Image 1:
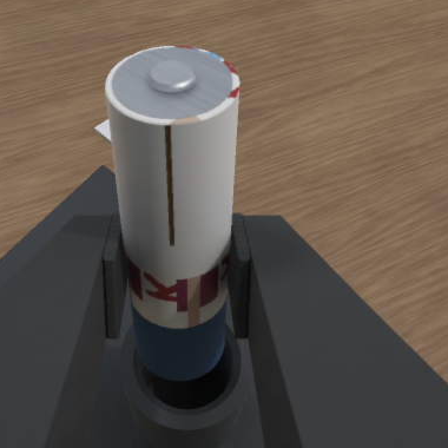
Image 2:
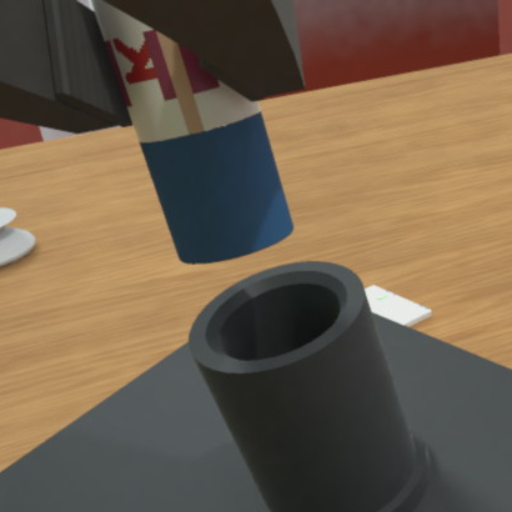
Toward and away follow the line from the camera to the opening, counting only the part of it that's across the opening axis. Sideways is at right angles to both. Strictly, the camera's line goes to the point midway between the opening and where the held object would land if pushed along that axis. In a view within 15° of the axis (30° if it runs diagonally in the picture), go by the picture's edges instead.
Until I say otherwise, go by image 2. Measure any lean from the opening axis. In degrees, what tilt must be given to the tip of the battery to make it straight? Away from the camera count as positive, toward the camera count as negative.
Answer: +13°

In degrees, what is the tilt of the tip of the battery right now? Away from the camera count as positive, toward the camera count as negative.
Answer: -13°

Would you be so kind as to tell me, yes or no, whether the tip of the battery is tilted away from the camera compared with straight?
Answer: No

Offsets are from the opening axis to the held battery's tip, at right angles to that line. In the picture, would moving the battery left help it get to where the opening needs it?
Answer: No

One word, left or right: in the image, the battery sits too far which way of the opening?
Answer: left

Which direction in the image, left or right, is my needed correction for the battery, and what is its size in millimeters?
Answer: Right, 1.6 mm

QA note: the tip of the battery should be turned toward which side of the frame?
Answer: Right

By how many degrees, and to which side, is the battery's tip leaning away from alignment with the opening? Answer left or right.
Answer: 5 degrees, left

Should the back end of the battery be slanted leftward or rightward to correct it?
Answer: It should be slanted leftward.
